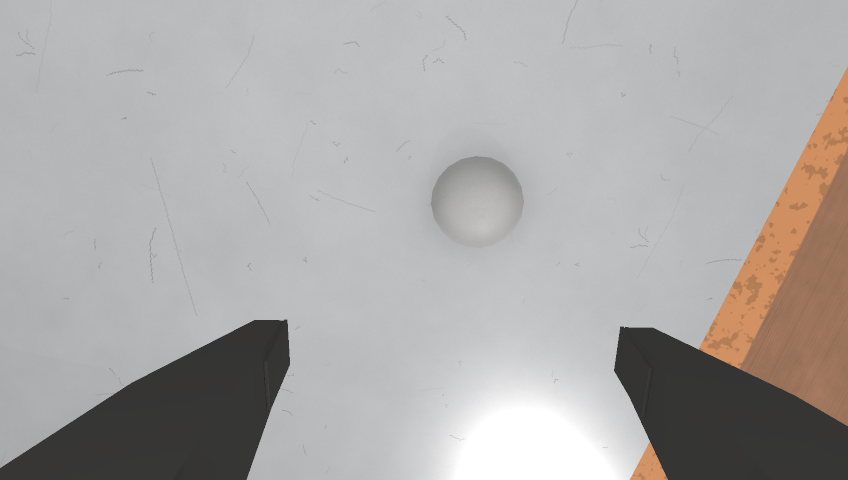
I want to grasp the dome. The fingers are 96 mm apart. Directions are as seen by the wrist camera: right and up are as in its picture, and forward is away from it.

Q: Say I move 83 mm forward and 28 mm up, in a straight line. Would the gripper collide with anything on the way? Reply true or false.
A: false

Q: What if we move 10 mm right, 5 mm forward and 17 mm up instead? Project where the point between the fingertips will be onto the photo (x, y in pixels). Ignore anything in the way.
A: (484, 285)

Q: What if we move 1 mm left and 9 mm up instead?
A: (451, 315)

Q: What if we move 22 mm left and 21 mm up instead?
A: (377, 274)

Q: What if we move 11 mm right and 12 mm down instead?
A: (489, 385)

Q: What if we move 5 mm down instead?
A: (453, 362)

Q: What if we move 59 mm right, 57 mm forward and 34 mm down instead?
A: (597, 407)

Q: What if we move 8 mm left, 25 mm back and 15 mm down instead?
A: (424, 423)

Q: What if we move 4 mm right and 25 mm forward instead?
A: (462, 331)
